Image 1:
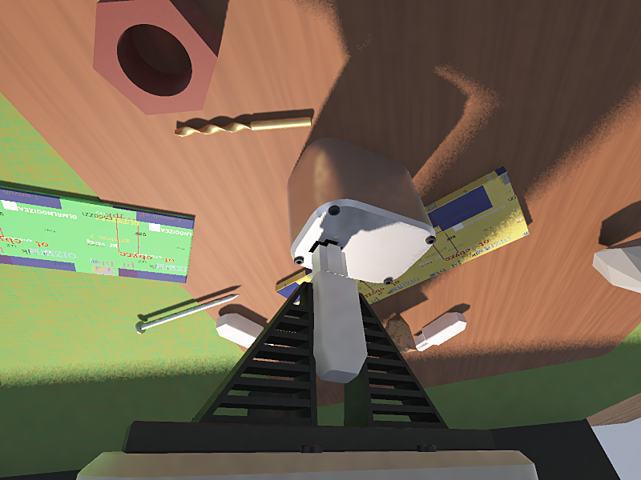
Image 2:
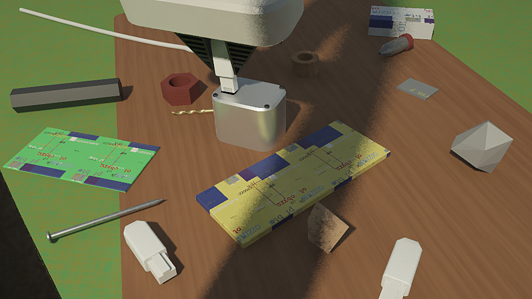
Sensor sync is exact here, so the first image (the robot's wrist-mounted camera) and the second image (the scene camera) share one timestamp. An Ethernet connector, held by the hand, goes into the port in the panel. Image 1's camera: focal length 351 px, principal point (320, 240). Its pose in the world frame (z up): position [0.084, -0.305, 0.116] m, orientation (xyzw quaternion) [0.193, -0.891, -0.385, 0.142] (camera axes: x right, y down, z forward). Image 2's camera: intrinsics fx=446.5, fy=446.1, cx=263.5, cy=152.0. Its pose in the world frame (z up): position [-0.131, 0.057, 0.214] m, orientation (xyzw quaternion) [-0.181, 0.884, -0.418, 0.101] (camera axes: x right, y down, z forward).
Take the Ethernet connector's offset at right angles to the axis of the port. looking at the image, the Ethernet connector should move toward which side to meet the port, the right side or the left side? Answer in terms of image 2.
the left side
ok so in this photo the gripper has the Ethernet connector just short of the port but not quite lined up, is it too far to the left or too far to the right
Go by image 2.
too far to the right
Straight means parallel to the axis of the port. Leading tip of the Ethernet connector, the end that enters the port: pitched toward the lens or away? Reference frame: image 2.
Toward the lens
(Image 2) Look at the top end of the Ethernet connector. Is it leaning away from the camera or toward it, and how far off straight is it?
Away from the camera, 2 degrees
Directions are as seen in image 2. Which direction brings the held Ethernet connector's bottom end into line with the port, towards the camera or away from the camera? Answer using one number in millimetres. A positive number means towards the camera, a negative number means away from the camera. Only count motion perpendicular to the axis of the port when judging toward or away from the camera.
0
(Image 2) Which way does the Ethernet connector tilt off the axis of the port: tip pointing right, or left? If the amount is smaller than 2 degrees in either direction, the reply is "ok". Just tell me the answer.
Right
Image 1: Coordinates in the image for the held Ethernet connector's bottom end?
(328, 253)
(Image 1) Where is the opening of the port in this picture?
(325, 249)
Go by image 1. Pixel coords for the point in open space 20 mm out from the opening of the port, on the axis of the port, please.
(331, 291)
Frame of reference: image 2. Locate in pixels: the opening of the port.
(229, 91)
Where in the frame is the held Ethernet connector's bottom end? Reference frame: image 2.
(230, 90)
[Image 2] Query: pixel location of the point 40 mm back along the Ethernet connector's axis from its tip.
(223, 43)
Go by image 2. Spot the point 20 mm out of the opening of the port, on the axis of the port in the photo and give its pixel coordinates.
(227, 69)
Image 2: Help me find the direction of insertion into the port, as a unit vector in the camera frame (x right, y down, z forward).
[0.03, 0.78, 0.63]
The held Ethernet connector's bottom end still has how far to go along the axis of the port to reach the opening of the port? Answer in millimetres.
2 mm
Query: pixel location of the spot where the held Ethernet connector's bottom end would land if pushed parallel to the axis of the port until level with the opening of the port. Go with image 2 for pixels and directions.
(230, 91)
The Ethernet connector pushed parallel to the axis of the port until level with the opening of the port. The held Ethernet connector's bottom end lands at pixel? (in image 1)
(327, 250)
